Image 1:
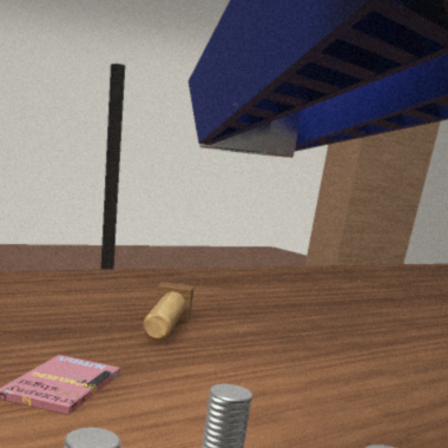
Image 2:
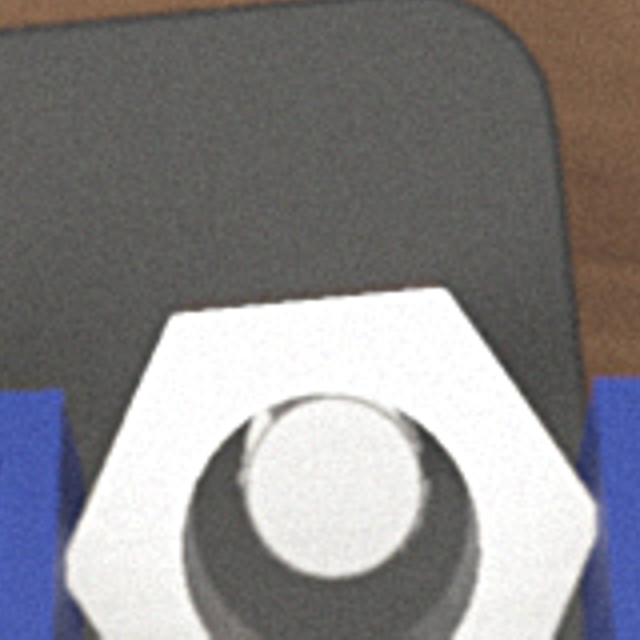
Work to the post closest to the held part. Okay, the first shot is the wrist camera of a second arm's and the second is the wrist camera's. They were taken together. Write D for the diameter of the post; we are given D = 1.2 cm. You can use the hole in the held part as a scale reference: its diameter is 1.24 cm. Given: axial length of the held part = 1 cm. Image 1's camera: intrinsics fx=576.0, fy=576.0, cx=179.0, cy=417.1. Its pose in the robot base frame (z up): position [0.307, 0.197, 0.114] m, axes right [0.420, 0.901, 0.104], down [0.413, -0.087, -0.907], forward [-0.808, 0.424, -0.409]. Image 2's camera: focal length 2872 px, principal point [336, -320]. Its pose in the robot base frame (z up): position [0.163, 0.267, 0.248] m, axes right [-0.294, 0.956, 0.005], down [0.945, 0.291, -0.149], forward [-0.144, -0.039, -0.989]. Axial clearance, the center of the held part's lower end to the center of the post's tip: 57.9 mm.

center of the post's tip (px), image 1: [231, 391]
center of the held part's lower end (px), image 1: [245, 152]
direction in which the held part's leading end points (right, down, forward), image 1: [-0.10, 0.91, 0.41]
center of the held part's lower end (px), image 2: [330, 510]
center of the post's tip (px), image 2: [334, 487]
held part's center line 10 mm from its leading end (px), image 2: [331, 543]
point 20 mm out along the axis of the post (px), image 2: [335, 532]
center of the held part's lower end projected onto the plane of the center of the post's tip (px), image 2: [328, 386]
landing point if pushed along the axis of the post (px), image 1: [213, 383]
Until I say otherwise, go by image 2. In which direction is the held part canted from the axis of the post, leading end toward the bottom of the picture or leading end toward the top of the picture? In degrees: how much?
0 degrees
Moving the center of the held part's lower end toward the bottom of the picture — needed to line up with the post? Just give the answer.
yes
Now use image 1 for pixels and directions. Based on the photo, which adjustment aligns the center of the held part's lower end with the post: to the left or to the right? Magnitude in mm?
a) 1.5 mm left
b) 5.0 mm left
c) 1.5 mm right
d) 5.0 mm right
d
